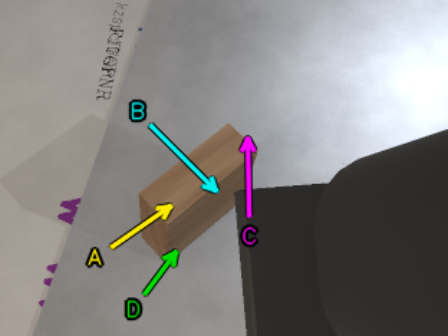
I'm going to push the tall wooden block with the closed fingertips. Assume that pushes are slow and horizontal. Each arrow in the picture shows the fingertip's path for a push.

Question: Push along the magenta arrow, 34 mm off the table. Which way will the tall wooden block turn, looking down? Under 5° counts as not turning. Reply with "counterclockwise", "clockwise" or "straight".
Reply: counterclockwise

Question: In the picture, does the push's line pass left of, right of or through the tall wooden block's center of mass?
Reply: Right of it

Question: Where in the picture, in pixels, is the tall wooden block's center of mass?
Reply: (195, 197)

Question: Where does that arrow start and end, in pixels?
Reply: From (249, 215) to (247, 138)
